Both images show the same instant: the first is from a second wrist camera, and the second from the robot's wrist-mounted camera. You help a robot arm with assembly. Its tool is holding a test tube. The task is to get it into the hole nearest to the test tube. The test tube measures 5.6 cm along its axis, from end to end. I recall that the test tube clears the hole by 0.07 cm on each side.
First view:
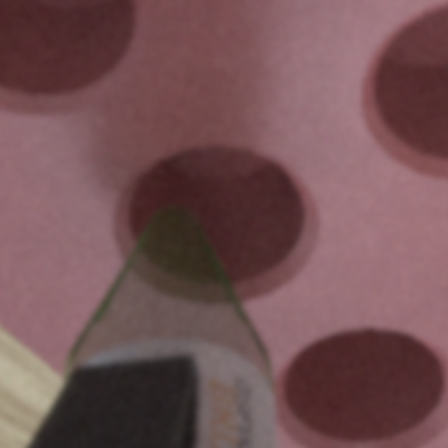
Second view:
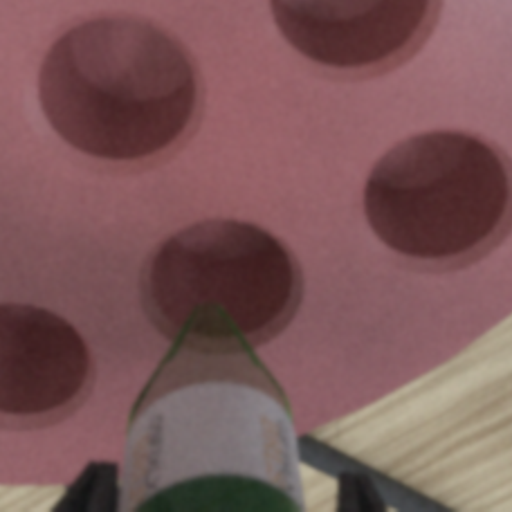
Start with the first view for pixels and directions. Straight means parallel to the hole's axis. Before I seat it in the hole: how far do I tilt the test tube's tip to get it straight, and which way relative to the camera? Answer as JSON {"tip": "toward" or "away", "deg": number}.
{"tip": "away", "deg": 4}
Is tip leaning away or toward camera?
toward
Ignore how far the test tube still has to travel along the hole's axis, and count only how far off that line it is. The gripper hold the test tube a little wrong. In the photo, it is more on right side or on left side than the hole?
Left side
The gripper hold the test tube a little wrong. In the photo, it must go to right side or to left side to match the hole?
Right side
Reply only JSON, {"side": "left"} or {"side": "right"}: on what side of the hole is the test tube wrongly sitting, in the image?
{"side": "left"}
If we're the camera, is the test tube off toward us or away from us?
toward us
